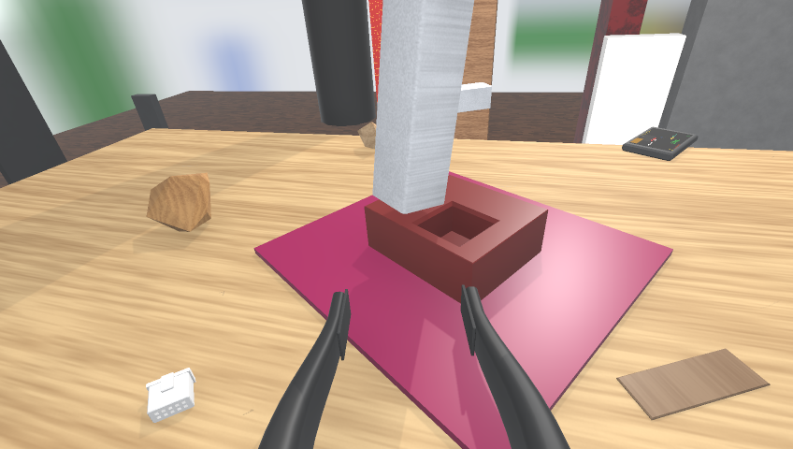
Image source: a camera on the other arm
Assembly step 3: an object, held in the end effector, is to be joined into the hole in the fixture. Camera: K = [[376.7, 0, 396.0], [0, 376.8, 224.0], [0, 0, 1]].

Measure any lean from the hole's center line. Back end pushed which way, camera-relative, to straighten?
Toward the camera.
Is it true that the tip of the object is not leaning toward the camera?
No
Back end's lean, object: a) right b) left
a
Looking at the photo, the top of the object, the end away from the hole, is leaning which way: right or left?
right
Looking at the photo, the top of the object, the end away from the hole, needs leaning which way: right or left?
left
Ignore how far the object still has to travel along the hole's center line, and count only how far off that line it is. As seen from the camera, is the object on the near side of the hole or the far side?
far
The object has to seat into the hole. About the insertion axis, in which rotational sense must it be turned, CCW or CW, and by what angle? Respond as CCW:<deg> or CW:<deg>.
CCW:5
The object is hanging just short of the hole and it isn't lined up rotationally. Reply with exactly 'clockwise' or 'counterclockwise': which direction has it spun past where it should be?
clockwise
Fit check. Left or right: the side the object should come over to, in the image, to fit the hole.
Right
